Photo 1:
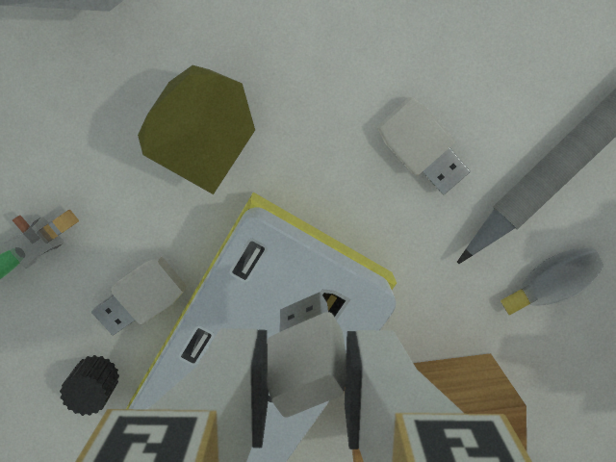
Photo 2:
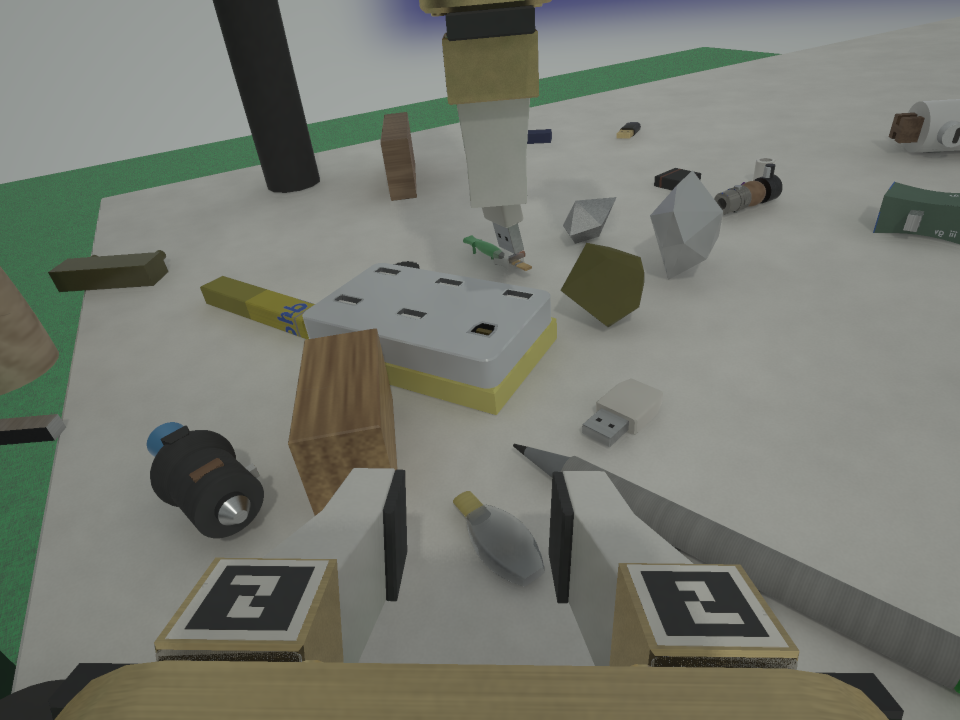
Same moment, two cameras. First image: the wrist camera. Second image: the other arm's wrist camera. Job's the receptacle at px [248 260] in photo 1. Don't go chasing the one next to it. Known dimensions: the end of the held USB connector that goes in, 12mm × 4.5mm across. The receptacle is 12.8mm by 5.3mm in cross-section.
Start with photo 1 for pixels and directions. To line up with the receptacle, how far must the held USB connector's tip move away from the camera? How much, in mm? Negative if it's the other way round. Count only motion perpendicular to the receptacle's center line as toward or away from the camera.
-0.1
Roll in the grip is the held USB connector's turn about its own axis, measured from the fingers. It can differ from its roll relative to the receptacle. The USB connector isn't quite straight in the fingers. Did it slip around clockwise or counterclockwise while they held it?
It slipped around counterclockwise, 28 degrees.
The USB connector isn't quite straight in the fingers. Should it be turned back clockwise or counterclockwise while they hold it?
It should be turned back clockwise, 28 degrees.
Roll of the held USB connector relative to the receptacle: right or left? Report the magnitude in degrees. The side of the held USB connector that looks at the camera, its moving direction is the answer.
31° right
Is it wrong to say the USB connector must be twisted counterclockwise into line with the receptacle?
No
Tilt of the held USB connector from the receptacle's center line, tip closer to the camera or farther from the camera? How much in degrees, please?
10° closer
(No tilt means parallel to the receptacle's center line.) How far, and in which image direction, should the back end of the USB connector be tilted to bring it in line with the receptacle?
2° to the left
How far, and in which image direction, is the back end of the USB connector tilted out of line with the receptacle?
2° to the right
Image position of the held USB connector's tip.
(303, 306)
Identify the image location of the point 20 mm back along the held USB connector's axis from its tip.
(305, 356)
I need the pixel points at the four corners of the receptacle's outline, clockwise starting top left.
(251, 240), (265, 248), (245, 280), (231, 272)
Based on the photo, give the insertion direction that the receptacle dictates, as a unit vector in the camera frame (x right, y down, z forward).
[-0.02, -0.29, 0.96]
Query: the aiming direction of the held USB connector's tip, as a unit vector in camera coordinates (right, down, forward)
[-0.03, -0.46, 0.89]
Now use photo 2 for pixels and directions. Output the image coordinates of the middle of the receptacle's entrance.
(517, 294)
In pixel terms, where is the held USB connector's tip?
(511, 248)
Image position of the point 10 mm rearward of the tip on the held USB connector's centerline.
(505, 224)
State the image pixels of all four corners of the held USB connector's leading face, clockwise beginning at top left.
(498, 246), (508, 241), (524, 249), (514, 254)
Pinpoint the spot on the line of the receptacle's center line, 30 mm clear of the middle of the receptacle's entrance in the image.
(513, 229)
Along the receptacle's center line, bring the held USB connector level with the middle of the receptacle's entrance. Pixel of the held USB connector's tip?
(516, 314)
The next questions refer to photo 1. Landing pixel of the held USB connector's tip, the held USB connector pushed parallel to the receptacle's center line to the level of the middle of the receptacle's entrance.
(302, 266)
